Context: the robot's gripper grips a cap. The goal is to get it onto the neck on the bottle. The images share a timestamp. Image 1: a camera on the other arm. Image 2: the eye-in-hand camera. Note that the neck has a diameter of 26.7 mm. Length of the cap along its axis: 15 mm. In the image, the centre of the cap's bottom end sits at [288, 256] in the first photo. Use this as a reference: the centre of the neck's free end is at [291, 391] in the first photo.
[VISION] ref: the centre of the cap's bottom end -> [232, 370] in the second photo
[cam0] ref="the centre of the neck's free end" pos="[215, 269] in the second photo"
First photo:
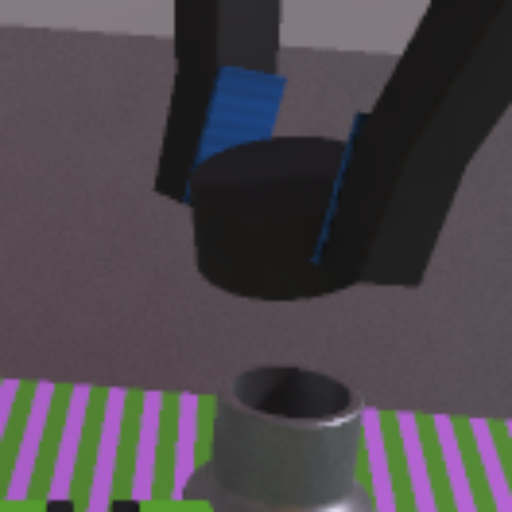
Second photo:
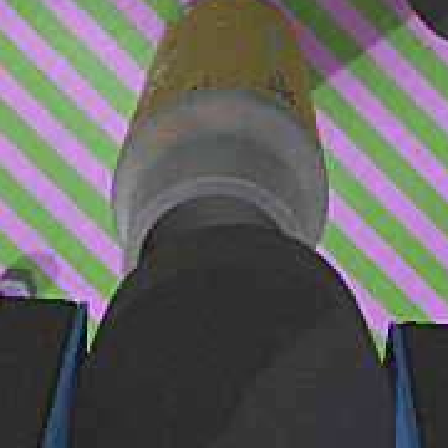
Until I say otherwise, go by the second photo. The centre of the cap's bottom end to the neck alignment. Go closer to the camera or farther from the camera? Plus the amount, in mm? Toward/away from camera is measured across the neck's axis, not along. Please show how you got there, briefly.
The second photo: leading end at [232, 370], neck at [215, 269]
The first photo: leading end at [288, 256], neck at [291, 391]
Let g be the gap along the axis, d the offset away from the second photo's camera, and s the offset to the right in the second photo
s ≈ 2.8 mm
In the second photo it looks 10.4 mm out along the axis: 0.47 g + 0.88 d - 0.02 s = 10.4
In the first photo it looks 23.3 mm out along the axis: 0.91 g + 0.3 d + 0.28 s = 23.3
Solving: g = 25.3 mm, d = -1.6 mm
Final answer: farther, 1.6 mm
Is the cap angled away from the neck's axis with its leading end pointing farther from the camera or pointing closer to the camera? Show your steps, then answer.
If it were straight, the cap would be seen about 33° from end-on
It's seen about 21° from end-on
Its rear end leans 33 - 21 = 12° closer to the camera, so its leading end points farther from the camera
Final answer: farther
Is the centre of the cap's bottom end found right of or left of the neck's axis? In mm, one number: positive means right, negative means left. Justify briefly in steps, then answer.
Leading end at [232, 370], neck at [215, 269]
Gap along the axis ≈ 25.3 mm
Pushed straight on, it lands at [235, 259]
Its miss has a component of 20.1 px right
Scale that way ≈ 7.12 px/mm
Offset = 20.1 / 7.12 = 2.8 mm
Final answer: 2.8
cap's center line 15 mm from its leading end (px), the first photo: [284, 176]
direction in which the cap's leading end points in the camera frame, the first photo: [0.10, 0.83, 0.54]
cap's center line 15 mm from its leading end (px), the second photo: [232, 434]
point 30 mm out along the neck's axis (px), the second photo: [205, 411]
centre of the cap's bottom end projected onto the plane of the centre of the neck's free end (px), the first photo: [273, 388]
